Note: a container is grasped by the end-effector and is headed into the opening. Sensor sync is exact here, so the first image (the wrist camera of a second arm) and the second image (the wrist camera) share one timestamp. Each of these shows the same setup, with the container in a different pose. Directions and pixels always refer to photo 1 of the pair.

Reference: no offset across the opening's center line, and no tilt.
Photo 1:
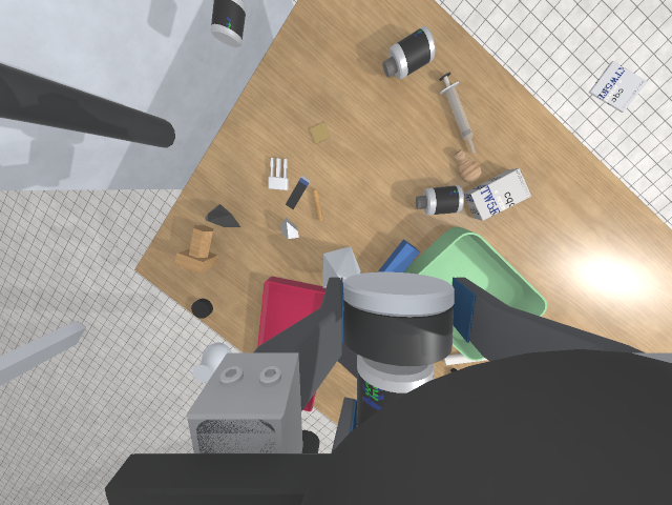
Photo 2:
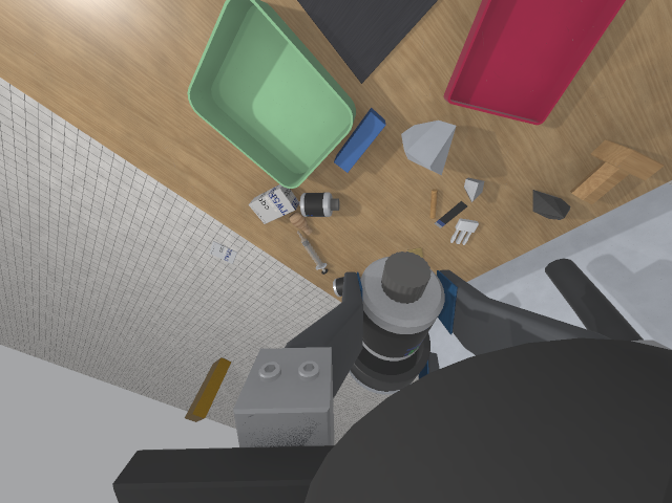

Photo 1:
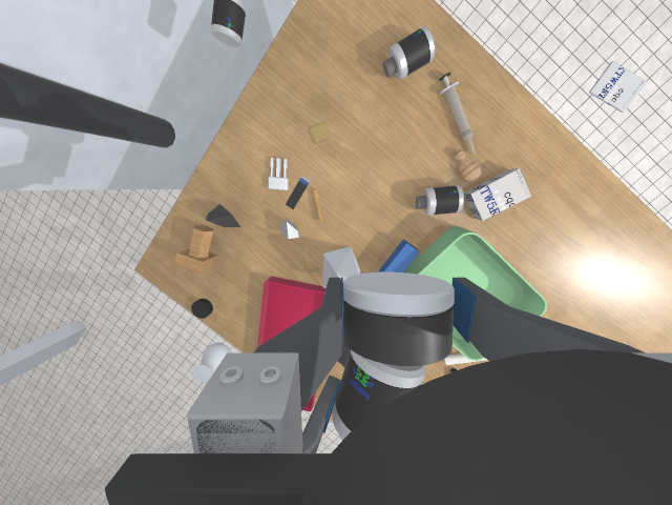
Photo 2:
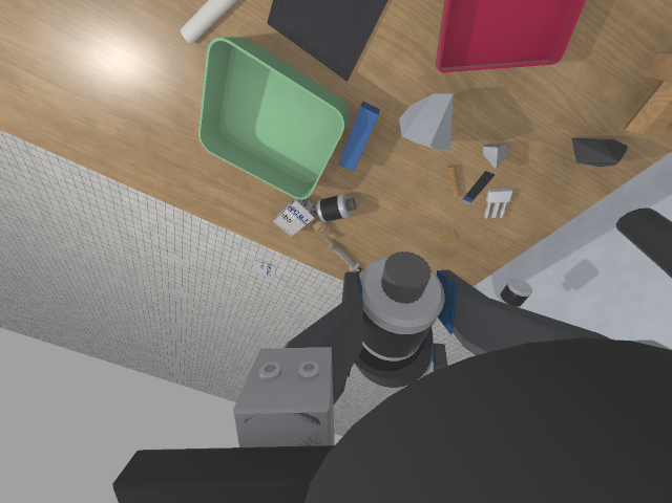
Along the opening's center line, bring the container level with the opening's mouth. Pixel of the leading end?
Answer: x=390, y=337
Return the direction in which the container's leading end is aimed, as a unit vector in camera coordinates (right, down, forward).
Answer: [0.26, -0.96, -0.14]
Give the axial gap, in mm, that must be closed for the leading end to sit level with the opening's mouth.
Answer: 5.4 mm

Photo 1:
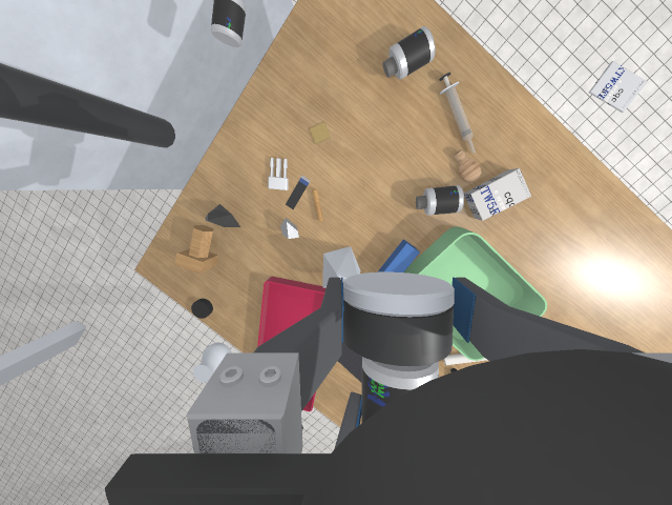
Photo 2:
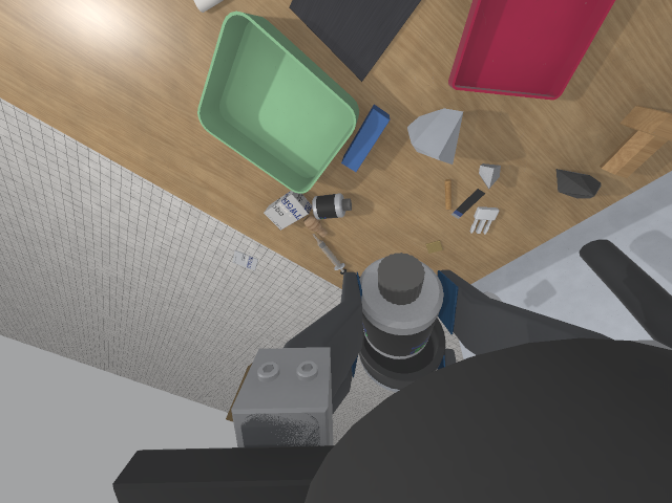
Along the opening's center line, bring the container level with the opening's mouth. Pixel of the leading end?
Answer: x=399, y=337
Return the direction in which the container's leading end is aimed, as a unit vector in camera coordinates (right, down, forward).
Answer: [0.00, -1.00, -0.05]
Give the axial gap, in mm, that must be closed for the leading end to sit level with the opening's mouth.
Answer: 8.4 mm

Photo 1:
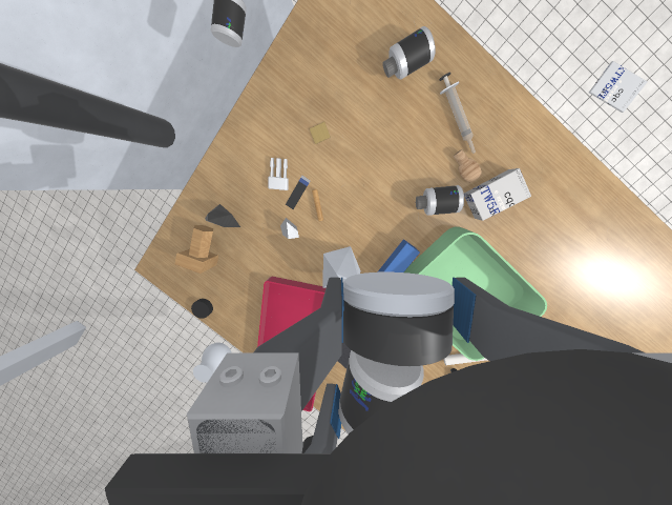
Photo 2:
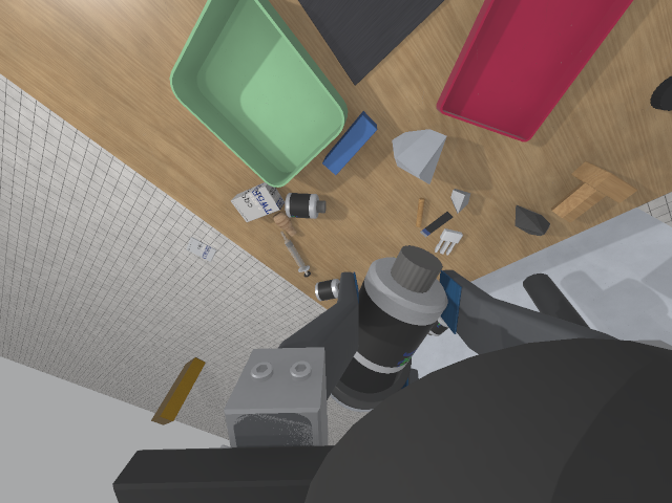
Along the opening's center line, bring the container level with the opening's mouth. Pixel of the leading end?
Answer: x=387, y=336
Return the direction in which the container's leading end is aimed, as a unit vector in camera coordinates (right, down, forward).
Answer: [0.15, -0.91, -0.39]
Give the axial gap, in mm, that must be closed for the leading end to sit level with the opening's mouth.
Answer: 10.5 mm

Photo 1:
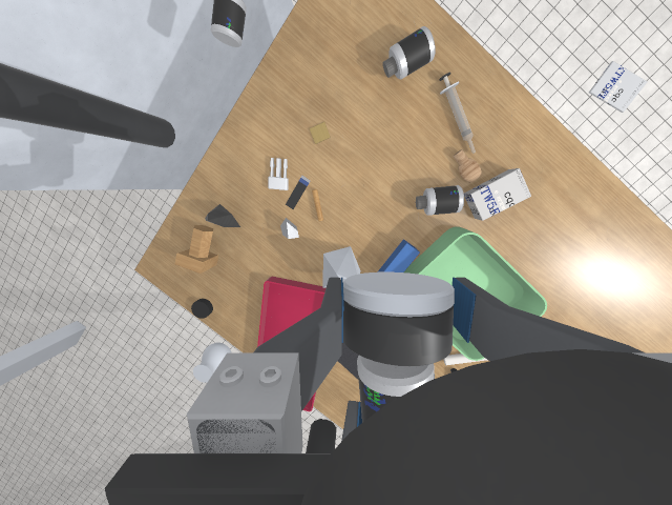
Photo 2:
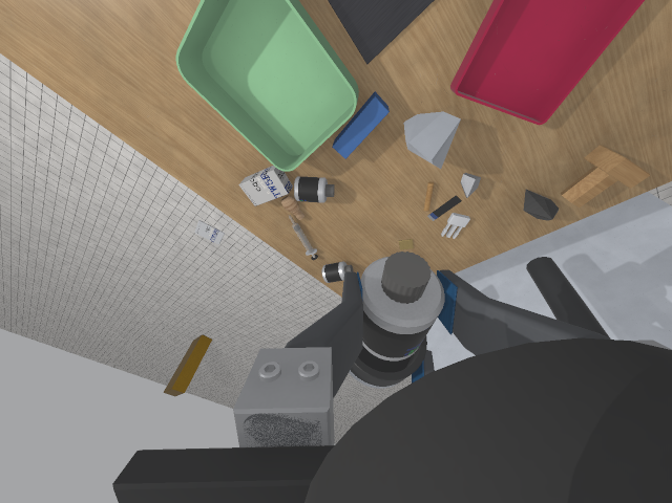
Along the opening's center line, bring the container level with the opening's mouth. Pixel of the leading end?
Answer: x=394, y=338
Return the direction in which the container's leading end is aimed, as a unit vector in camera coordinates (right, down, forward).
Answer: [-0.09, -0.99, -0.13]
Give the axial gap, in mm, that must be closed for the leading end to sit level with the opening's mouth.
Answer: 9.5 mm
